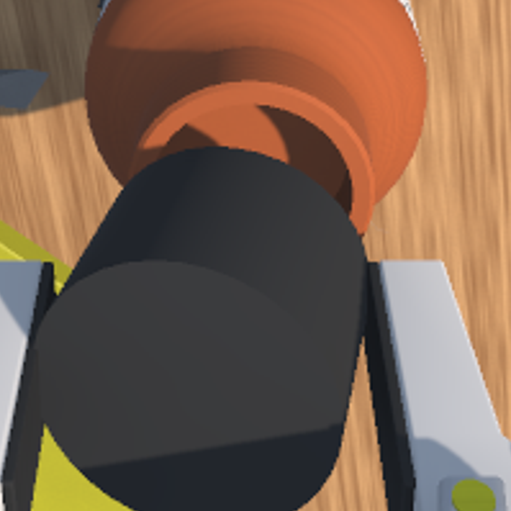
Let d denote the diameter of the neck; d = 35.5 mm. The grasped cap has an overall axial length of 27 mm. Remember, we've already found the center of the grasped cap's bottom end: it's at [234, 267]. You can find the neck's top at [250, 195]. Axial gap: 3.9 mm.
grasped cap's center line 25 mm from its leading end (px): [187, 387]
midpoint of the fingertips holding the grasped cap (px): [210, 298]
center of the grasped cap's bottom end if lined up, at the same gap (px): [250, 210]
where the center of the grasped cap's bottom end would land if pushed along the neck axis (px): [235, 251]
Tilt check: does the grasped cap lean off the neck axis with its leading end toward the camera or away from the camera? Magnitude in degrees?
0°
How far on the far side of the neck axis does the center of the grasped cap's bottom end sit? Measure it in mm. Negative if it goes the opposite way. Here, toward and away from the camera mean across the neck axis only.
+9.6
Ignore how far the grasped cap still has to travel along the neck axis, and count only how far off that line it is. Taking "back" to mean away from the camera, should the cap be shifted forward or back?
forward
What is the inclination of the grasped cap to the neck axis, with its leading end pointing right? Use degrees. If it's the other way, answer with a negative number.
+11
